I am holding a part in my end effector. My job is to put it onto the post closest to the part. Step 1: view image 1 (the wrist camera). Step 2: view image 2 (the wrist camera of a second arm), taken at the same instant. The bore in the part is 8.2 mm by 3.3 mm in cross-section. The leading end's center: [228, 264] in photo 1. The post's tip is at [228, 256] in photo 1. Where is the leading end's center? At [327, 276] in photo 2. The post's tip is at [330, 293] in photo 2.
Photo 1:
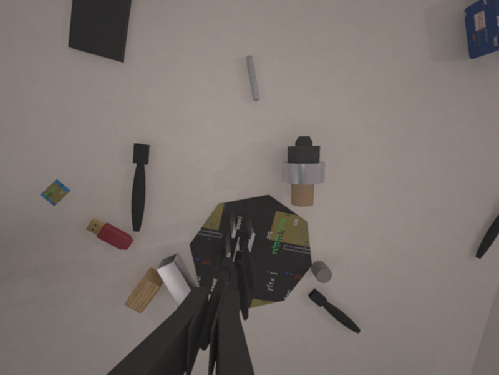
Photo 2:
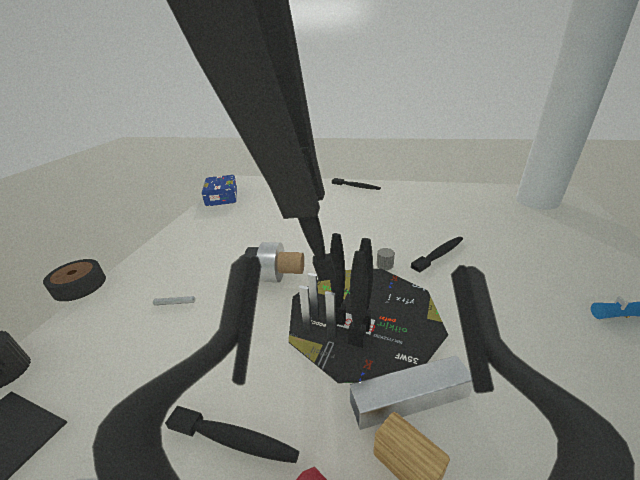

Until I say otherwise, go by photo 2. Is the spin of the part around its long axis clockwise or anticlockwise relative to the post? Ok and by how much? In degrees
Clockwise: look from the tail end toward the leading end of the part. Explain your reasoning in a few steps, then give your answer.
Across its leading end, its midline runs from [319, 278] to [335, 275]
Matched to the post, that would run from [319, 276] to [335, 277]
So it's rolled about 18° anticlockwise
Final answer: 18° anticlockwise
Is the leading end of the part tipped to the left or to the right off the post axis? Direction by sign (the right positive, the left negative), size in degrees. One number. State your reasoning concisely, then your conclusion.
Leading end at [327, 276]
50 mm back along its center line: [308, 220]
If it were straight, that would be at [324, 213]
The difference has a component of 15.9 px to the left
At about 1.63 px/mm, that's 15.9 / 1.63 = 9.8 mm
Its tail end leans asin(9.8 / 50) = 11° that way, so its leading end points to the right
Final answer: 11
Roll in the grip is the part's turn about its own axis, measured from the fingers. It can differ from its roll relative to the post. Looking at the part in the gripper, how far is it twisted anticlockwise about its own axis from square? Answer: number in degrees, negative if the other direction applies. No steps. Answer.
9
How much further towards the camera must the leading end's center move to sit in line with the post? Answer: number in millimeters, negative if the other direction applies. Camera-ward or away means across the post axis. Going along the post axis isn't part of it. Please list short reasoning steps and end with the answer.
Photo 2: leading end at [327, 276], post at [330, 293]
Photo 1: leading end at [228, 264], post at [228, 256]
Let g be the gap along the axis, d the offset away from photo 2's camera, and s the offset to the right in photo 2
s ≈ -1.5 mm
In photo 2 it looks 11.6 mm out along the axis: 0.75 g + 0.66 d = 11.6
In photo 1 it looks 0.0 mm across the axis (right is positive): 0.99 d + 0.13 s = 0.0
Solving: g = 15.3 mm, d = 0.2 mm
Final answer: 0.2
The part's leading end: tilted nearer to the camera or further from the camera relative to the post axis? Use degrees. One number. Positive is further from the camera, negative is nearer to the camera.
6
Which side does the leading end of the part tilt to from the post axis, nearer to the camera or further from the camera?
Further
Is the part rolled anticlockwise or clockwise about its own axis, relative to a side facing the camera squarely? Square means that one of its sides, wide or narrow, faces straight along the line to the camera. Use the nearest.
Clockwise
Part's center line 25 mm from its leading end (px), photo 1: [224, 278]
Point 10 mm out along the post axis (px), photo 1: [228, 262]
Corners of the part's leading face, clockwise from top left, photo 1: [223, 257], [232, 256], [233, 271], [224, 272]
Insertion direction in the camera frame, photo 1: [-0.11, -0.20, 0.97]
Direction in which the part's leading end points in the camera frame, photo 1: [0.03, -0.02, 1.00]
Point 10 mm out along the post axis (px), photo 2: [329, 282]
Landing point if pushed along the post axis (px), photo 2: [328, 293]
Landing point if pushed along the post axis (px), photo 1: [228, 255]
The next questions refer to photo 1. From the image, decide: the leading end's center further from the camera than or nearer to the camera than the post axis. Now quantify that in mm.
1.5 mm nearer
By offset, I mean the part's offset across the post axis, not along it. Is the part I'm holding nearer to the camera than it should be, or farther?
It's nearer than it should be.
